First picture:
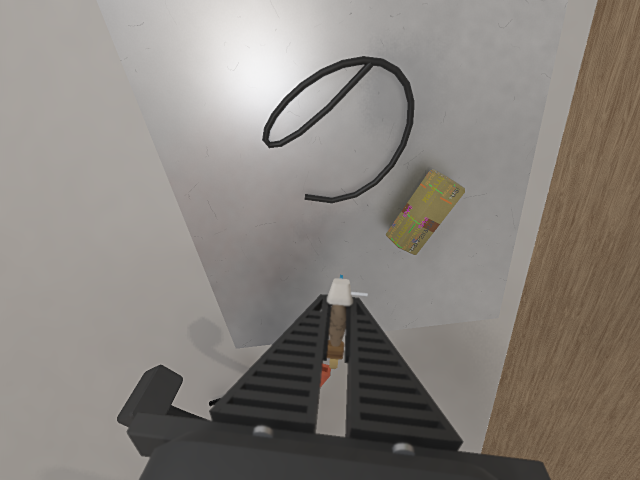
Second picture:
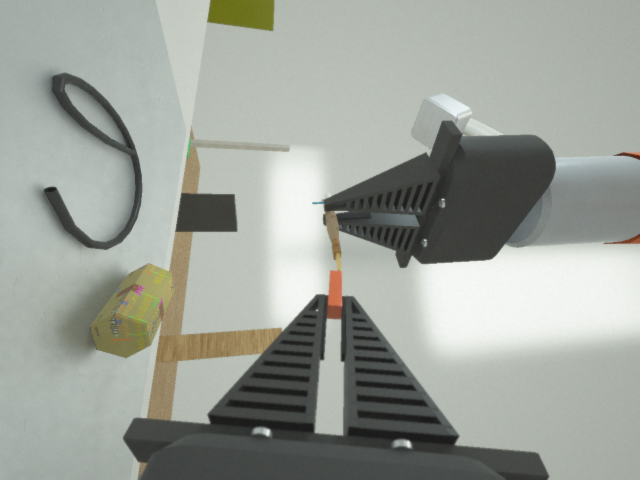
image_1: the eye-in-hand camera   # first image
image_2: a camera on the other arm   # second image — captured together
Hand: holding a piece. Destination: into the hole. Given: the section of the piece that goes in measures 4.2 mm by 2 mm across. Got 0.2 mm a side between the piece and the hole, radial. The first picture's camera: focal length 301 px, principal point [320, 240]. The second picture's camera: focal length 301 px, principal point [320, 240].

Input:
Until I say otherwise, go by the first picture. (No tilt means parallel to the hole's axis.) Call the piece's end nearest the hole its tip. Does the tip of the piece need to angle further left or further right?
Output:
Further left
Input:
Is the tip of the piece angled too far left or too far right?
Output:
Too far right
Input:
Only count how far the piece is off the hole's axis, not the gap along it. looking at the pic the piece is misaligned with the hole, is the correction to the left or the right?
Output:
to the left
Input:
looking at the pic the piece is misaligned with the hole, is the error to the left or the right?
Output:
to the right
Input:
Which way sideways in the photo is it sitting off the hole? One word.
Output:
right
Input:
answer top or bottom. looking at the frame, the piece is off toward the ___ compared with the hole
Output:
bottom
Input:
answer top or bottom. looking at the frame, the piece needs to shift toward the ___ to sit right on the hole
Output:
top
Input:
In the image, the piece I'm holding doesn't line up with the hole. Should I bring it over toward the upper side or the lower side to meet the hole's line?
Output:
upper
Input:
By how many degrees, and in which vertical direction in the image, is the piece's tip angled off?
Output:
12° down
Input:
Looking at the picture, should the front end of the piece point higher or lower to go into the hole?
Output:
higher
